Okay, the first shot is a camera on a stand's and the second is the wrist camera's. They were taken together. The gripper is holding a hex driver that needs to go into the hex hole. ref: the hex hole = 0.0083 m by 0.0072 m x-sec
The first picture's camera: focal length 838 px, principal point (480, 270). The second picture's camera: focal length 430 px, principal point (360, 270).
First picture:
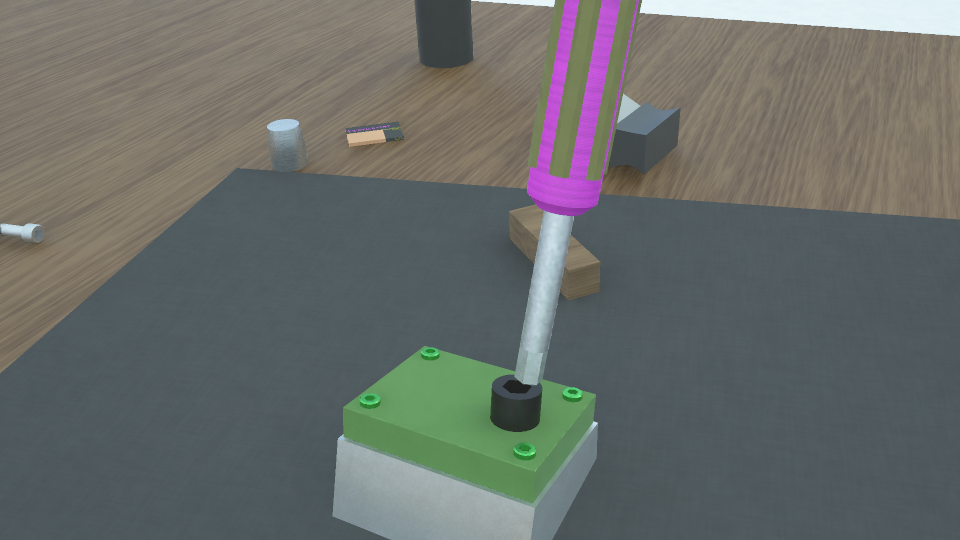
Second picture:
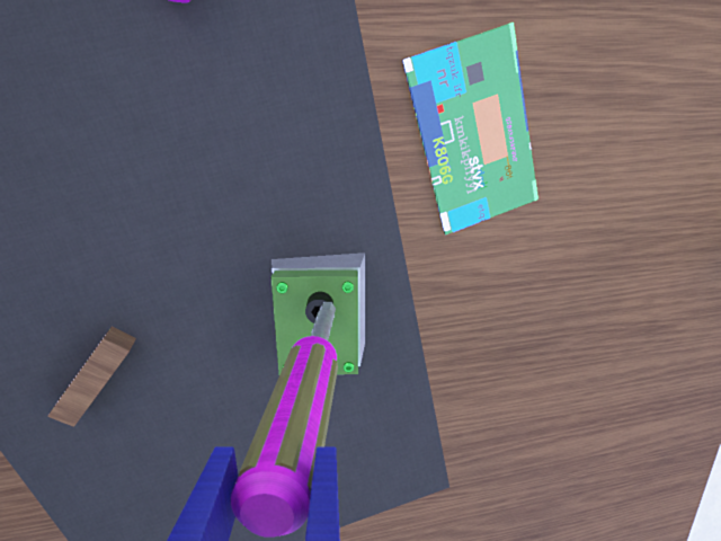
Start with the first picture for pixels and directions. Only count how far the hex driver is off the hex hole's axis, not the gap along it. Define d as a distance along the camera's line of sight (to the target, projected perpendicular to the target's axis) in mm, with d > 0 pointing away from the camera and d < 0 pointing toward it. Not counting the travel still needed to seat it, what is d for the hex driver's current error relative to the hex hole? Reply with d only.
-6.6
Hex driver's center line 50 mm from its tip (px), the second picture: (313, 356)
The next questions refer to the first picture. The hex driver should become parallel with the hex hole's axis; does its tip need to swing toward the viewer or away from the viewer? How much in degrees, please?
Away, 1°
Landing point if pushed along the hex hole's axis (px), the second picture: (328, 302)
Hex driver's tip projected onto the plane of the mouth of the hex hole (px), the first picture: (526, 399)
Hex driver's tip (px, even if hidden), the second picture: (328, 308)
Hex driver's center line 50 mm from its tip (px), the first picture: (561, 201)
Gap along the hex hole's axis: 0.0061 m
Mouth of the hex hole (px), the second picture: (319, 312)
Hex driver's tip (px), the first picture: (528, 379)
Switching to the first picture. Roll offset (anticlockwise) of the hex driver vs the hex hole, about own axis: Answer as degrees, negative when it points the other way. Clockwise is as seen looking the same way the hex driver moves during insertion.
0
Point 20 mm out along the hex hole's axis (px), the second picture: (316, 331)
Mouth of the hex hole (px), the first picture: (517, 386)
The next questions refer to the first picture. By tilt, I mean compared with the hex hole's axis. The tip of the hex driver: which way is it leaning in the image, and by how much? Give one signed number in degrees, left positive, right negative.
6°
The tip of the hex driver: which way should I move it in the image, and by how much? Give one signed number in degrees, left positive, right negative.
-6°
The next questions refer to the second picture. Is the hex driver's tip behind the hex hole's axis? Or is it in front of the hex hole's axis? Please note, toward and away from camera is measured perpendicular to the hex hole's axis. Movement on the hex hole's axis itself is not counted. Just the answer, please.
In front
